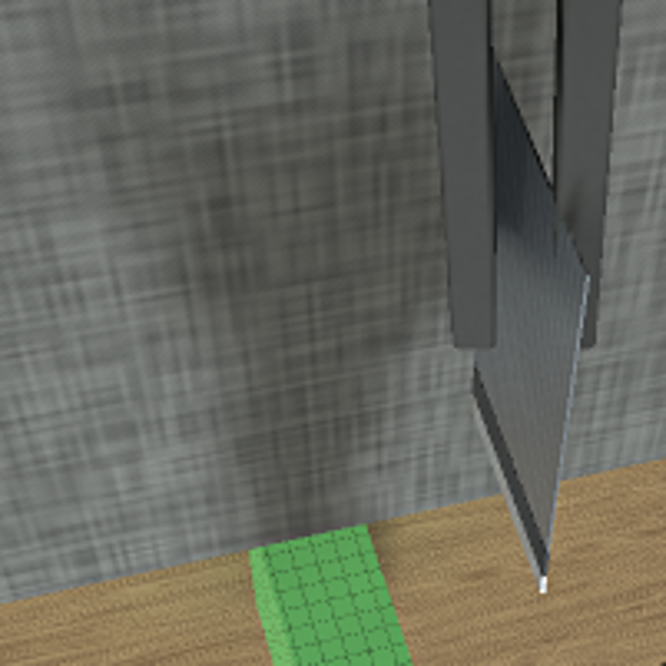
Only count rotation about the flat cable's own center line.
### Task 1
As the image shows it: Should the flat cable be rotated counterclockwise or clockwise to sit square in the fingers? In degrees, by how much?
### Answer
Clockwise, 19 deg
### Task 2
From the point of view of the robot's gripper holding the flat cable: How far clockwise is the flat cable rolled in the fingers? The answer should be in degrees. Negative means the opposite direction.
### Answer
-19
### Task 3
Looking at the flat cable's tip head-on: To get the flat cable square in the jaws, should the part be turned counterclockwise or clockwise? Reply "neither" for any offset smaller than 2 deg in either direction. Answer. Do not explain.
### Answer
Counterclockwise
